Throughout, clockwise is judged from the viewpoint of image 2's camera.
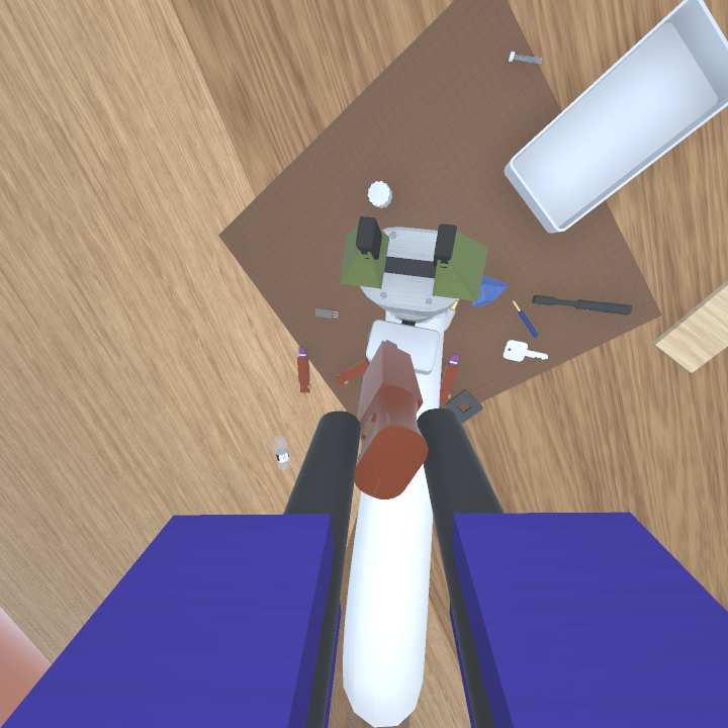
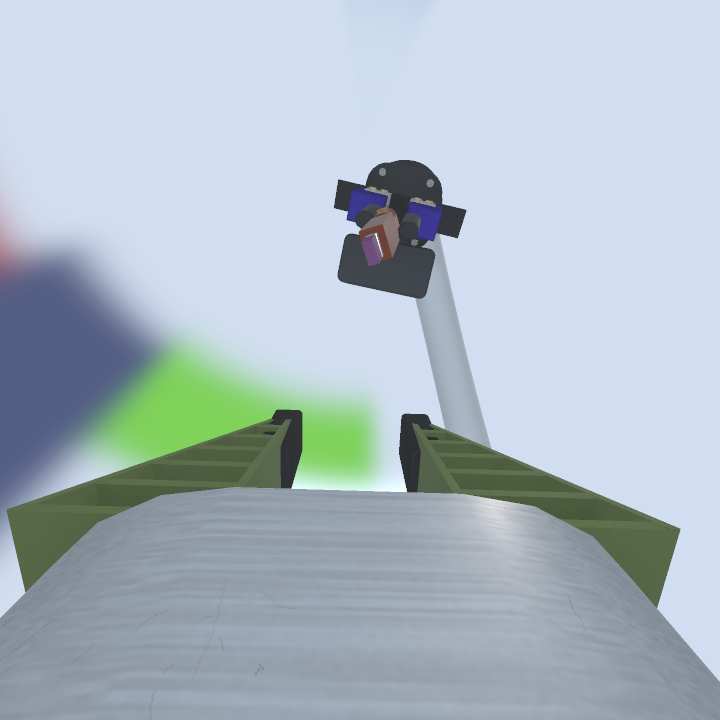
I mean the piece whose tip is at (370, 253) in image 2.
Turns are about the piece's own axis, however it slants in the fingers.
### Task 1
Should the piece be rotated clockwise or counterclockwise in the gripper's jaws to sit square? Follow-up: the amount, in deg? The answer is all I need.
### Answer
clockwise, 30°
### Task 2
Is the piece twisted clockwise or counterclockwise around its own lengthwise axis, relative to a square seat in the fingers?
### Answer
counterclockwise
